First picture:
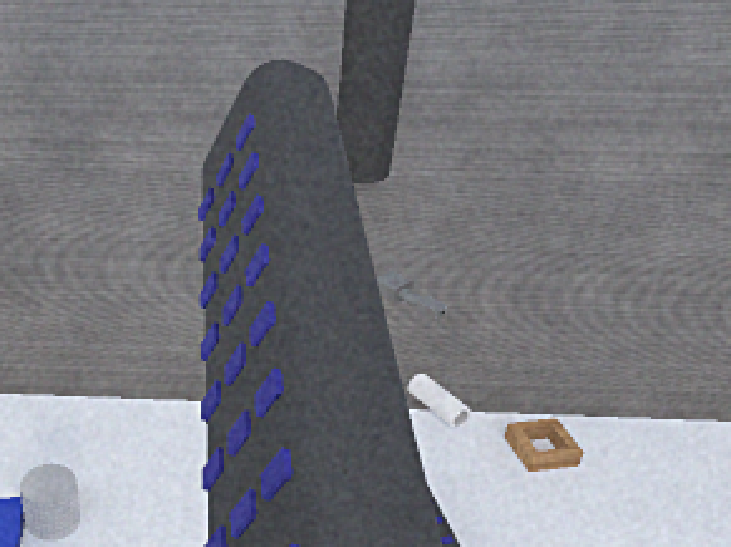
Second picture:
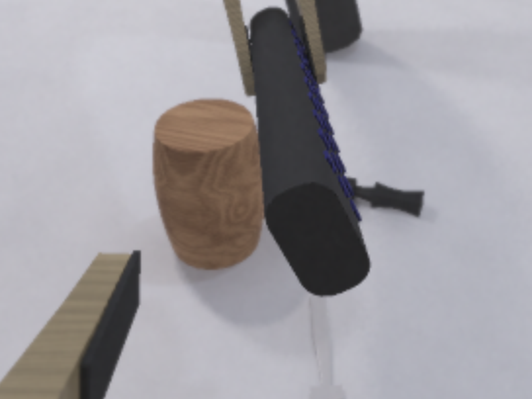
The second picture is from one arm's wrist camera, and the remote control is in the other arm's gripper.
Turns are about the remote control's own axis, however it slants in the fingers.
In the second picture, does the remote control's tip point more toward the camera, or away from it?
toward

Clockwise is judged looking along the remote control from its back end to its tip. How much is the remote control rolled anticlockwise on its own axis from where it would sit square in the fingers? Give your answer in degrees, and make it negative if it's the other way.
-17
